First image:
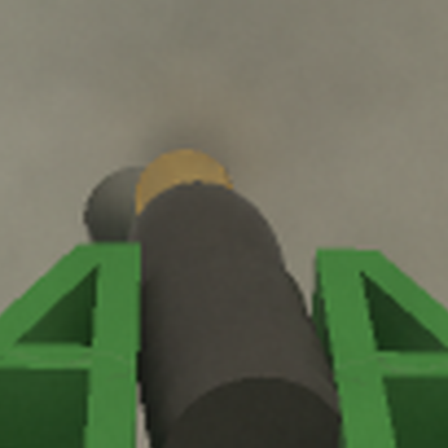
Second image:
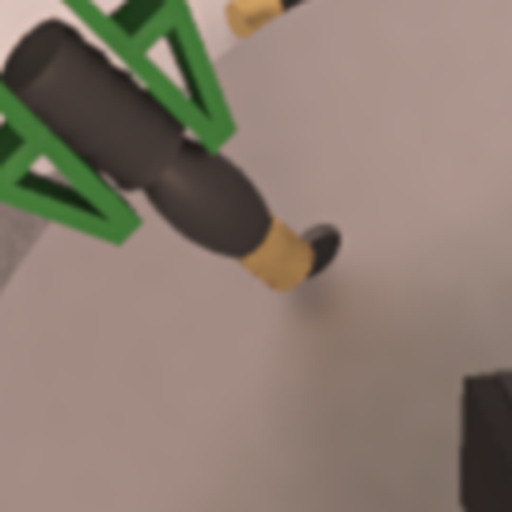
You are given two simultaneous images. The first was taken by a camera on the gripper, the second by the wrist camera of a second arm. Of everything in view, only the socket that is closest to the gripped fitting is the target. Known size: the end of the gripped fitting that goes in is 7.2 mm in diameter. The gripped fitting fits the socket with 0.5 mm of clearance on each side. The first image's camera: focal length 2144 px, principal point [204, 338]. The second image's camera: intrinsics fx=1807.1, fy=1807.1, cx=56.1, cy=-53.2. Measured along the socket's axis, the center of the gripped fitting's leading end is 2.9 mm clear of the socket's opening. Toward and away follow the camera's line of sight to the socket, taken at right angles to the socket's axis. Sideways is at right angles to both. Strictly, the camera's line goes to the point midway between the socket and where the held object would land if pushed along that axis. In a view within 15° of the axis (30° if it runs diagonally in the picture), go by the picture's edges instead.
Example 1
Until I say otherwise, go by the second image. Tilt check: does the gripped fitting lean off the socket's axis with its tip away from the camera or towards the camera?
towards
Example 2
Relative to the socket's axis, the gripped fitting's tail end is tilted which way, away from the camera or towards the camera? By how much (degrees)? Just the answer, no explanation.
away, 2 deg
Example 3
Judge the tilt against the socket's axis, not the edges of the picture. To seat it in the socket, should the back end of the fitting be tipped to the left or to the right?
right
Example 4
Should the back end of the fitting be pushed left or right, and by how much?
Right, 5°
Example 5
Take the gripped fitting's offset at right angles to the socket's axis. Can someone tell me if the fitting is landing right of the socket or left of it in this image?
It's landing left of it.
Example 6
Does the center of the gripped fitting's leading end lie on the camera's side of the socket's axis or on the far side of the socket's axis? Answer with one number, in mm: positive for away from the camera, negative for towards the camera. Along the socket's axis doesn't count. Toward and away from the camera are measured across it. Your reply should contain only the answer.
-3
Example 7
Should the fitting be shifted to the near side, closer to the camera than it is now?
No
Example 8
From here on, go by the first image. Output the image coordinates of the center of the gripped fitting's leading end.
[183, 195]
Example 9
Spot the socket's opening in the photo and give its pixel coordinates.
[138, 219]
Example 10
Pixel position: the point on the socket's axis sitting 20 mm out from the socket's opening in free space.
[135, 308]
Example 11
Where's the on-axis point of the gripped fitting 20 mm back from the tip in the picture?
[210, 295]
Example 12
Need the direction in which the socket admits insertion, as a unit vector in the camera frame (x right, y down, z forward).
[-0.02, -0.35, 0.94]
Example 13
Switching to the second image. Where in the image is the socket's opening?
[313, 251]
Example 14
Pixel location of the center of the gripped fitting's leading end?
[291, 267]
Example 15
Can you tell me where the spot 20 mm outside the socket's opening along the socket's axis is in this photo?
[218, 155]
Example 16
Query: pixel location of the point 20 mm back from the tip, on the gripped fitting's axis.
[181, 177]
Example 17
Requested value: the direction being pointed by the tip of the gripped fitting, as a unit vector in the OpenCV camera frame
[0.69, 0.60, 0.40]
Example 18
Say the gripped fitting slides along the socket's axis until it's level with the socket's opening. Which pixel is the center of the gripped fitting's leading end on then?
[304, 280]
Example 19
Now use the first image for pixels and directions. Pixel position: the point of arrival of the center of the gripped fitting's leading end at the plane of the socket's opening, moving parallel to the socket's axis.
[183, 184]
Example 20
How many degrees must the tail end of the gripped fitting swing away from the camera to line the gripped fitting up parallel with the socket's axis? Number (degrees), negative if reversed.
-2
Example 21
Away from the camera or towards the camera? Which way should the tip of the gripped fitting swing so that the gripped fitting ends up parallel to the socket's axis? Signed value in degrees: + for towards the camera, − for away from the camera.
-2
